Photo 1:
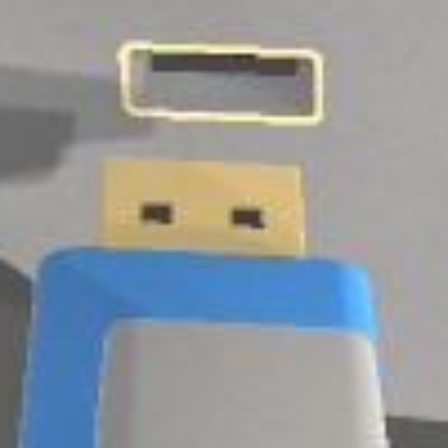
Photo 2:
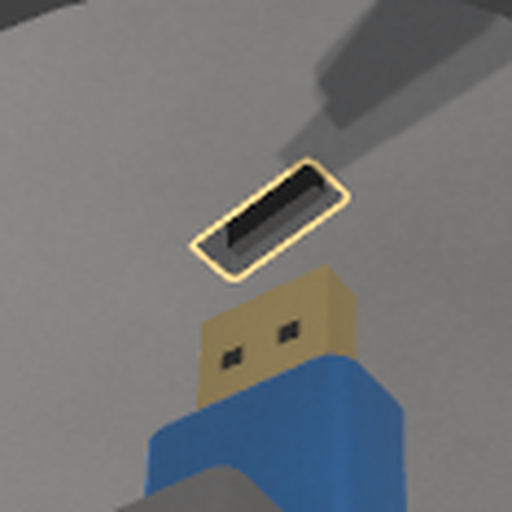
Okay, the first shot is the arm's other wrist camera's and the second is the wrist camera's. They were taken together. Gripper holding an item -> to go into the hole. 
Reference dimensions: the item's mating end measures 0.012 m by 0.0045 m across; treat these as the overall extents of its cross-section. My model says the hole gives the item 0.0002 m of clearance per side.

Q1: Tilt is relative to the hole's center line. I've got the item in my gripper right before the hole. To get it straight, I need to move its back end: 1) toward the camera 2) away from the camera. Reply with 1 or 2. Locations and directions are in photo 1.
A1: 2
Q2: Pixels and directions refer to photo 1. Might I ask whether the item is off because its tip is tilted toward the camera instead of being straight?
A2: No
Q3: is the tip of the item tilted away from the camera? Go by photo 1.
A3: yes
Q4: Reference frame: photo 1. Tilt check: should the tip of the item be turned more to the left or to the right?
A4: right
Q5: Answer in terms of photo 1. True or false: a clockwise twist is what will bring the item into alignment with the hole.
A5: False
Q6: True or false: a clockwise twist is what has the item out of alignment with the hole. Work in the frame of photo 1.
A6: True
